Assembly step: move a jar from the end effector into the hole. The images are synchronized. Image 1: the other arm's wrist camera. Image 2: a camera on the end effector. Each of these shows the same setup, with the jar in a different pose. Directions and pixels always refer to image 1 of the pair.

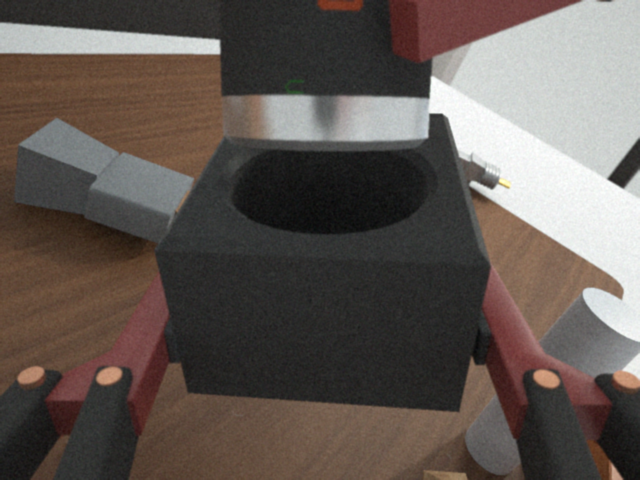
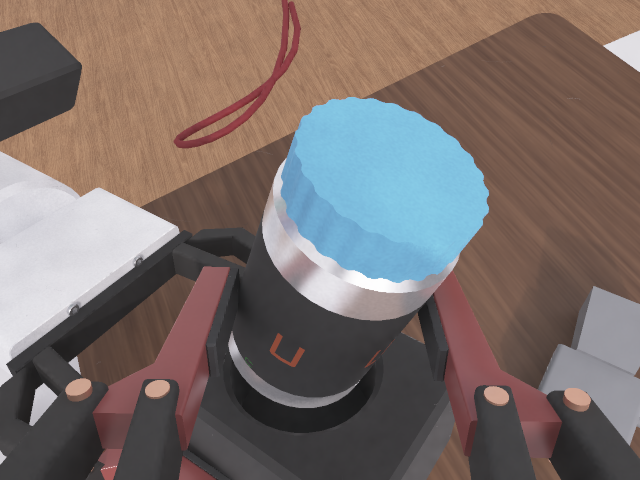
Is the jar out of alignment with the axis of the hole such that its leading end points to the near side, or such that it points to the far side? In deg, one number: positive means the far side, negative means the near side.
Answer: -20

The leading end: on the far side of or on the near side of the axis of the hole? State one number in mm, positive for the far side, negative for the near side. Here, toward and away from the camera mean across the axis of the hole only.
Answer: -2.3

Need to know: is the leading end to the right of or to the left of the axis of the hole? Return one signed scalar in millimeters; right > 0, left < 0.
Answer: -0.6

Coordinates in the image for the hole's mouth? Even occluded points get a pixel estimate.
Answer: (327, 174)

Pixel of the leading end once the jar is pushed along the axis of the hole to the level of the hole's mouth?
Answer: (325, 178)

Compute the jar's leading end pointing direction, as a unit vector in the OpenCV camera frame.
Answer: [-0.01, 0.97, 0.24]

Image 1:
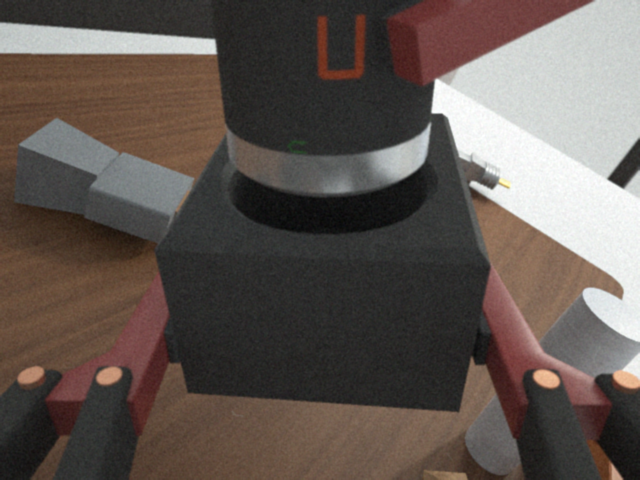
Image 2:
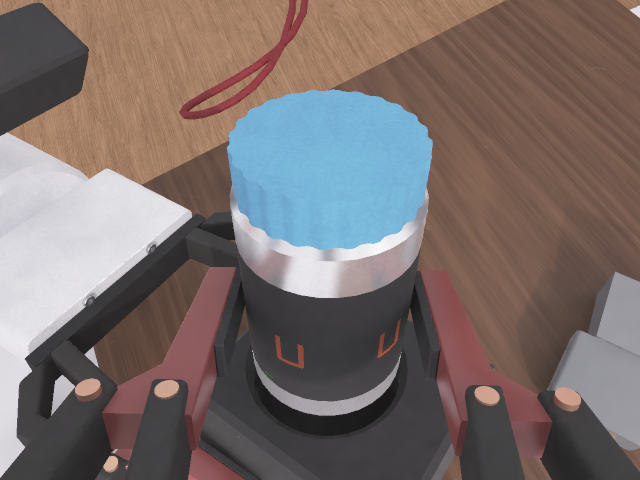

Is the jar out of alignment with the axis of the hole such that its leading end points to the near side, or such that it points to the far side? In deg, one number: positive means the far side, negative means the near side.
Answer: 0

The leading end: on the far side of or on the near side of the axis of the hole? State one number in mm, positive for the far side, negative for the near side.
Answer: 0.0

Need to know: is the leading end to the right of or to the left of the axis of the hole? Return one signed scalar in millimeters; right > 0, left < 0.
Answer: 0.0

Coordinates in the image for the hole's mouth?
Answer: (327, 174)

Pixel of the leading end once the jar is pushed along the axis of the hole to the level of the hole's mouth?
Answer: (327, 174)

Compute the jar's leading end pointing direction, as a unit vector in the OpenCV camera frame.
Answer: [0.01, 0.82, 0.57]

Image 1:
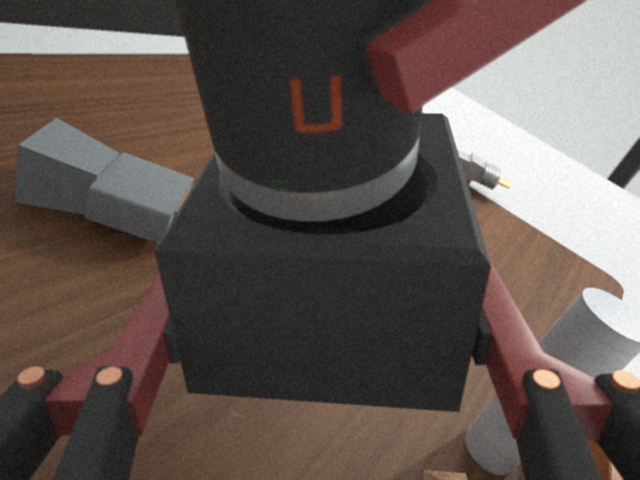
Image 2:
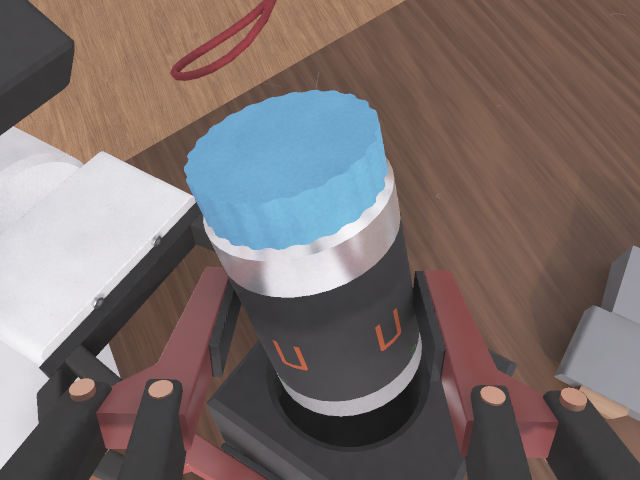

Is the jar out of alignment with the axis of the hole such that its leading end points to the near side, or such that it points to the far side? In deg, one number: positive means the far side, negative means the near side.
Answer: 15

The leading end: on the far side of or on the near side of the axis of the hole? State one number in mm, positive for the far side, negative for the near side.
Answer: -1.0

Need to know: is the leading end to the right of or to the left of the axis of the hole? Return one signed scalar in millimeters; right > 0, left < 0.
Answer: -2.4

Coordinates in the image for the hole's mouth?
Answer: (327, 174)

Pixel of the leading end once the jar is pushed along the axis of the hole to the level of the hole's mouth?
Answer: (317, 176)

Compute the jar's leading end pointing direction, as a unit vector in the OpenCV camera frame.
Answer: [0.05, 0.65, 0.76]

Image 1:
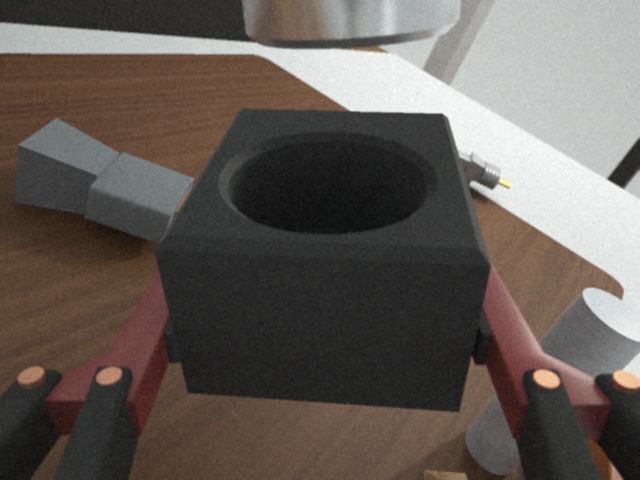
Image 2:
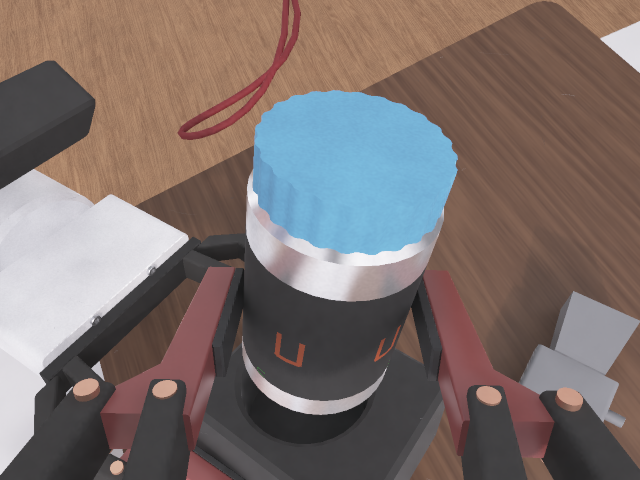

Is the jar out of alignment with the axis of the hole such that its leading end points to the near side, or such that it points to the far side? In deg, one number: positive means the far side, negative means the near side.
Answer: -6

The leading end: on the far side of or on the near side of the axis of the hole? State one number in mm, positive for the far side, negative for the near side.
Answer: 7.6

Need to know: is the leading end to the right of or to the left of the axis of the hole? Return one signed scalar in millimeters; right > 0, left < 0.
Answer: 5.1

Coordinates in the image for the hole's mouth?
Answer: (327, 174)

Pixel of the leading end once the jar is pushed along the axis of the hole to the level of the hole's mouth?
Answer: (348, 160)

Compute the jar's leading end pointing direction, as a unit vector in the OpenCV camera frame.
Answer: [0.07, 0.88, 0.47]
